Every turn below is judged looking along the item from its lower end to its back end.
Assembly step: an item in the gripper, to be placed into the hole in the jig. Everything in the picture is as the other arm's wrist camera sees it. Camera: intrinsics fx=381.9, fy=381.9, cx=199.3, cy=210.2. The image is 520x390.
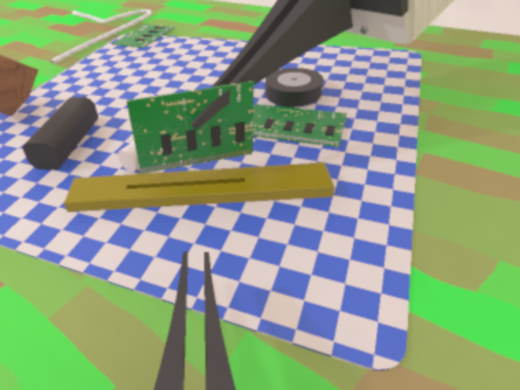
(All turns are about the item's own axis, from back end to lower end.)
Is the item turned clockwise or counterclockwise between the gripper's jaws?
Counterclockwise
